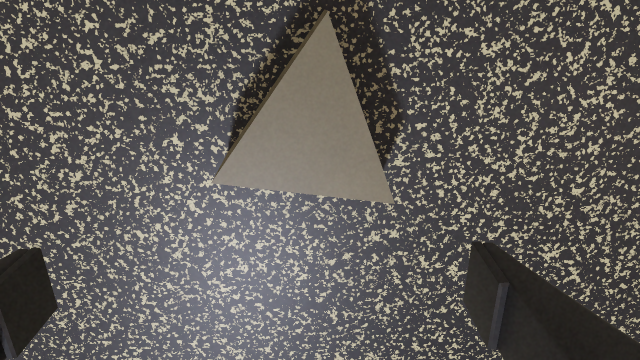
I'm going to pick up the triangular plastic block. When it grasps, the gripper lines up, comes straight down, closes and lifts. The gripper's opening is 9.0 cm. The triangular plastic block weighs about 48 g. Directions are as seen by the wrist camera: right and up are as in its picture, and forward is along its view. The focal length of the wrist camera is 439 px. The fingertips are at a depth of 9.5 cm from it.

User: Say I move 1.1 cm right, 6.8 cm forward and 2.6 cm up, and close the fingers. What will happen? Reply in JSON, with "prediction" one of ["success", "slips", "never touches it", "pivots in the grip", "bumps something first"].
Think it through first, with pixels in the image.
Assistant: Open fingertips: (192, 166) and (435, 163)
Their height above the table: 1.2 cm
Way in: clear.
The fingers overlap it by 1.8 cm from their tips.
Width at the pads: 6.1 cm
Once gripped, the pads press on it head-on.
Weight: about 48 g
Center of mass: (311, 126), 1.7 cm horizontally from the middle of where it's gripped
The pads can hold that.
Answer: {"prediction": "success"}
